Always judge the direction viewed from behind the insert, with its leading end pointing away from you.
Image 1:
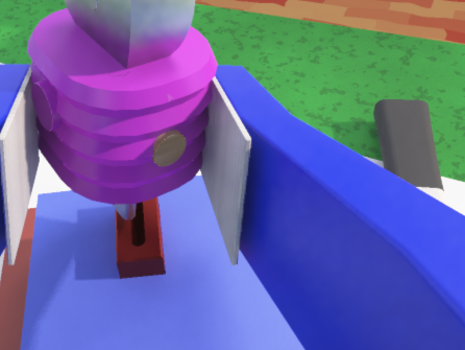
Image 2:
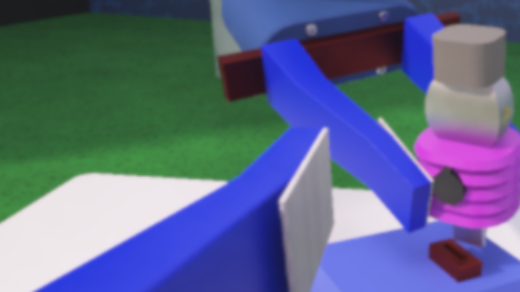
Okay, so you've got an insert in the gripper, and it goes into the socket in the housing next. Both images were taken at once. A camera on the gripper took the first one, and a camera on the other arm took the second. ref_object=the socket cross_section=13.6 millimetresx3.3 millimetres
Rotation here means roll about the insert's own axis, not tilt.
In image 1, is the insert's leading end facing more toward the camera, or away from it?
Away

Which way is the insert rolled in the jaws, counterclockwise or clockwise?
Counterclockwise

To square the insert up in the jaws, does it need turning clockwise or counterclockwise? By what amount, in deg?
Clockwise, 30°
